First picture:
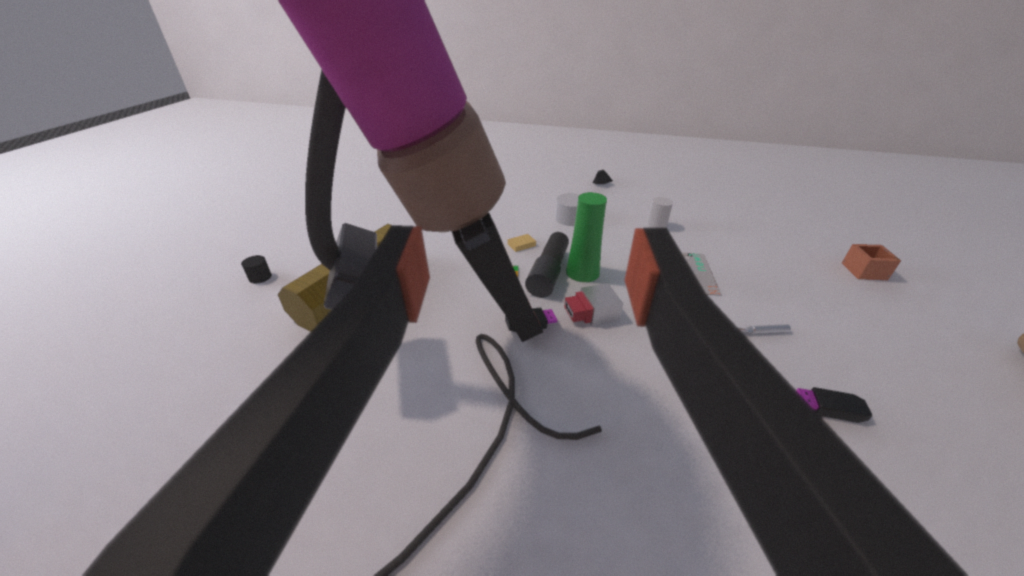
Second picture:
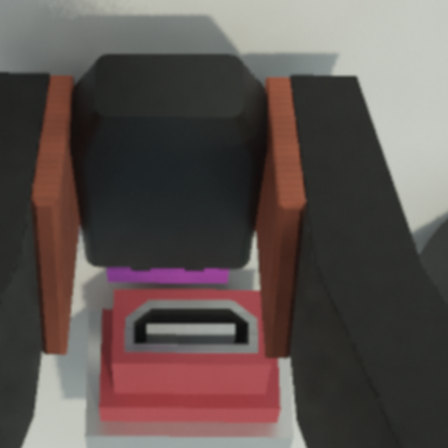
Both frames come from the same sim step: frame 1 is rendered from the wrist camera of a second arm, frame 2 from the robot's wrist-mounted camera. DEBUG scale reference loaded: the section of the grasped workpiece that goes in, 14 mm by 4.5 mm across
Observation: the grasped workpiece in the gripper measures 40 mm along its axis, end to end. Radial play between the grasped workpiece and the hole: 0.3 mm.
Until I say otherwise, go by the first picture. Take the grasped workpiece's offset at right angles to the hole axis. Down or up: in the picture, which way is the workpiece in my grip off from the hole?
down

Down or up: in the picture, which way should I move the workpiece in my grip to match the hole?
up

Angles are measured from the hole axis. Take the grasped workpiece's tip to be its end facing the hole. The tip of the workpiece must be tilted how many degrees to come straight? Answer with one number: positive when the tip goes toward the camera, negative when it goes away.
+3°

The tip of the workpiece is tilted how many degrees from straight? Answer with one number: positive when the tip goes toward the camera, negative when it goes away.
-3°

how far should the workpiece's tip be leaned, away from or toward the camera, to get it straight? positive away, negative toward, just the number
-3°

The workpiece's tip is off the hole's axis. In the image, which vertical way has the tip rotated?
Down

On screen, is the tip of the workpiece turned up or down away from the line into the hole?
down

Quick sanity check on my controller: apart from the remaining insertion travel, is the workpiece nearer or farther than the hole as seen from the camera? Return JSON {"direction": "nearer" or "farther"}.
{"direction": "nearer"}

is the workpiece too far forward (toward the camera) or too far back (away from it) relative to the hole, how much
too far forward, 1.1 mm

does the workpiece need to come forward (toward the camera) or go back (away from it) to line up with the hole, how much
back, 1.1 mm
